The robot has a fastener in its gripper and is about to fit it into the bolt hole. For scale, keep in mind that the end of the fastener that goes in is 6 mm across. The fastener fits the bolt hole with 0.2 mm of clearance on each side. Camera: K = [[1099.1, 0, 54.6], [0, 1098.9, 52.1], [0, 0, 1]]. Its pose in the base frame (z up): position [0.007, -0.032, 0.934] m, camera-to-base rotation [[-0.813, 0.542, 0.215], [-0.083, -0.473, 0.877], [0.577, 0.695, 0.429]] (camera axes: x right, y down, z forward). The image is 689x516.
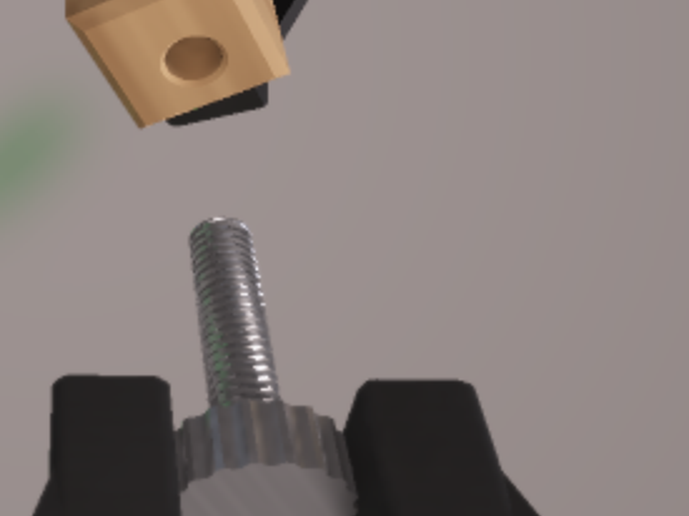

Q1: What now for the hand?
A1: It's lined up and straight, so slide it straight in.
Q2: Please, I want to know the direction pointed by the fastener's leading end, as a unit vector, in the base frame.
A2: [-0.18, 0.98, -0.12]
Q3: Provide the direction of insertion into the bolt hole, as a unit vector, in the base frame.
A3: [-0.19, 0.98, -0.12]
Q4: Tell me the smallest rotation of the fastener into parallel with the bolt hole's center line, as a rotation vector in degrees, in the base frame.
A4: [0, 0, 0]
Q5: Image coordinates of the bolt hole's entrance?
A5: (193, 62)
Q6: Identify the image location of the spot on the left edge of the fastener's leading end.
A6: (188, 240)
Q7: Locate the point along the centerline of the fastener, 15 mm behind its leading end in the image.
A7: (240, 376)
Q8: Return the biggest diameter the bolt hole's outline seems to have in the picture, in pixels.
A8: 58
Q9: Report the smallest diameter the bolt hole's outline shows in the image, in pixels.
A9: 43
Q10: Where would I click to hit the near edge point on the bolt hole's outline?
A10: (190, 40)
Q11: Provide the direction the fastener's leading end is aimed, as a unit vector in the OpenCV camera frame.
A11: [0.00, -0.64, 0.77]
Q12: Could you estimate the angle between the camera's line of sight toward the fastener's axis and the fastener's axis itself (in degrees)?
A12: 49.9
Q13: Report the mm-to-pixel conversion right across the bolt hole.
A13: 9.1
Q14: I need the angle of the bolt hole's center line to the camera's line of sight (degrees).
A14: 41.2
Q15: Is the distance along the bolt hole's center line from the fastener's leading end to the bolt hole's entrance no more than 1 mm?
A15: No
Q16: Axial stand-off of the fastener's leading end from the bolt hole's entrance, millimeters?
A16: 25.1 mm
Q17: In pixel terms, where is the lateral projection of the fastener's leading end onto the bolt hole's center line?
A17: (219, 237)
